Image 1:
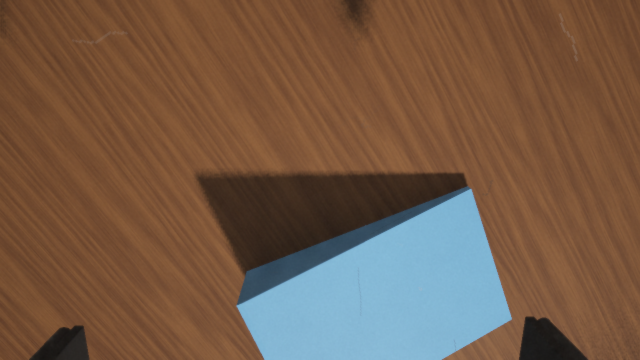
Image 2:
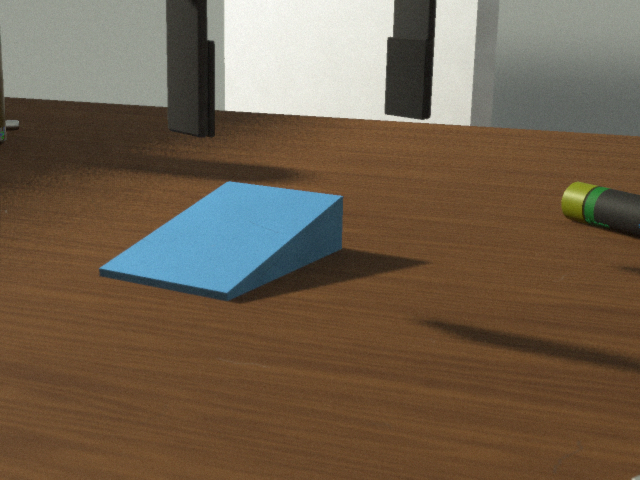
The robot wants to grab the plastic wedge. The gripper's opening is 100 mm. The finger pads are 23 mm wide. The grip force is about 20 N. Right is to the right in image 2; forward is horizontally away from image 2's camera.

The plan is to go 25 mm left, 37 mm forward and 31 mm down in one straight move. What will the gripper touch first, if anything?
Nothing
